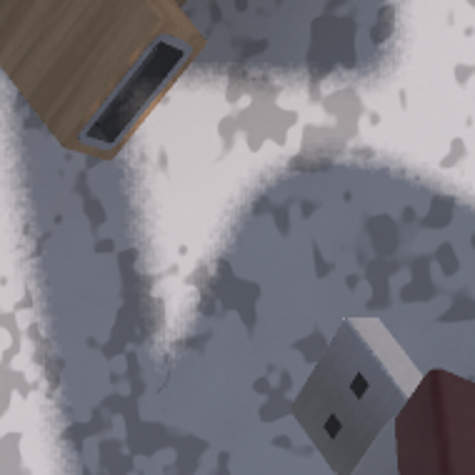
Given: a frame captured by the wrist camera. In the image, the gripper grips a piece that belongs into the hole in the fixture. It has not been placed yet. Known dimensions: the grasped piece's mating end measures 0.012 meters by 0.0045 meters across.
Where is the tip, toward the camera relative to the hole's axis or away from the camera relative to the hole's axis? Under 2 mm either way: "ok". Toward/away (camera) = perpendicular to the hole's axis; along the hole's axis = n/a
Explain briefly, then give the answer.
Tip at (331,363), hole at (134,93)
Gap along the axis ≈ 34.9 mm
Pushed straight in, it lands at (128,106)
Its miss has a component of 5.9 px away from the camera
Scale that way ≈ 5.53 px/mm
Offset = 5.9 / 5.53 = 1.1 mm
Answer: ok
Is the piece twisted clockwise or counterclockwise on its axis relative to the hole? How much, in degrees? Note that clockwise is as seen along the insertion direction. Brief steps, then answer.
Across its tip, its midline runs from (303,407) to (361,315)
Matched to the hole, that would run from (291,406) to (373,317)
So it's rolled about 17° counterclockwise
Answer: 17 degrees counterclockwise
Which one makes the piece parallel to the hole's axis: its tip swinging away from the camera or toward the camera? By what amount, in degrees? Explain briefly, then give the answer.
If it were straight, the piece would be seen about 71° from end-on
It's seen about 59° from end-on
Its rear end leans 71 - 59 = 12° toward the camera, so its tip points away from the camera
Answer: 12 degrees toward
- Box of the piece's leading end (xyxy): [286, 315, 378, 408]
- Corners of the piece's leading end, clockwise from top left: (344,316), (378,315), (320,406), (286,408)
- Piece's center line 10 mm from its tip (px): (387,437)
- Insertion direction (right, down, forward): [-0.59, -0.78, 0.21]
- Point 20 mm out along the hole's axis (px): (249,237)
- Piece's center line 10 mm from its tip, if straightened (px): (394,441)
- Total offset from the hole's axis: 1.7 mm
